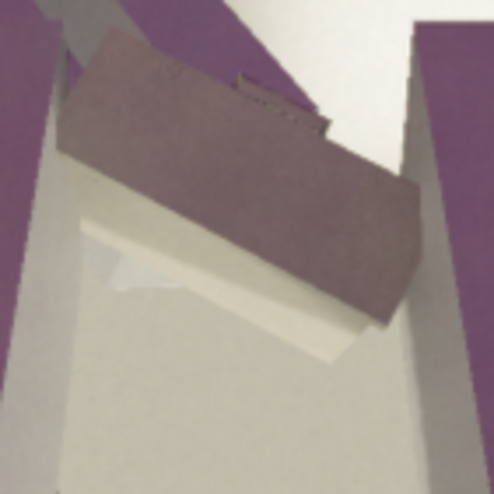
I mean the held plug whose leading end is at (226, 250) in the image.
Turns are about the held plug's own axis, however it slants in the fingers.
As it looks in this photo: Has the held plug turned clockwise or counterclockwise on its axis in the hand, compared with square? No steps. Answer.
Clockwise
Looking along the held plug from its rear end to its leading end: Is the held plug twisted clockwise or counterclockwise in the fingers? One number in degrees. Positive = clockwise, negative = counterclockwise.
28
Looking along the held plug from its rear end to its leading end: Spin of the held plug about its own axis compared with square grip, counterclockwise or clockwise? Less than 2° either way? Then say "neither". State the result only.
Clockwise
